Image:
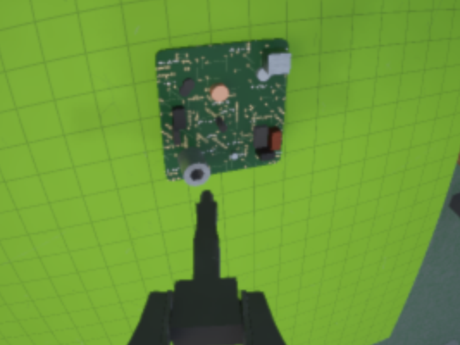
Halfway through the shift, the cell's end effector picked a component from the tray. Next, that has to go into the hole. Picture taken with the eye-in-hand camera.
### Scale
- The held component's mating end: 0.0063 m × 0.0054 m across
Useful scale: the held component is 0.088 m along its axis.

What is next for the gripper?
Swing the component's tail end 9 degrees right and 18 degrees away from the camera, pivoting on its leading end. Move the component 0.5 mm left and 3.9 mm towards the camera. Then push it straight in.
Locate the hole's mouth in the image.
[197, 174]
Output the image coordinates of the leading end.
[206, 195]
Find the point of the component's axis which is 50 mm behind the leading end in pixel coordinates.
[206, 258]
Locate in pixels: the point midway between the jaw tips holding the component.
[206, 300]
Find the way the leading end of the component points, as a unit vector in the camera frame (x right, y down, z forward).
[0.00, -0.31, 0.95]
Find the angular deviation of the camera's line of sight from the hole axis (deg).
38 degrees
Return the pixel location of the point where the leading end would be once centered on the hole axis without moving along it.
[203, 189]
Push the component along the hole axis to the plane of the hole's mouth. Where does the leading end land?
[200, 180]
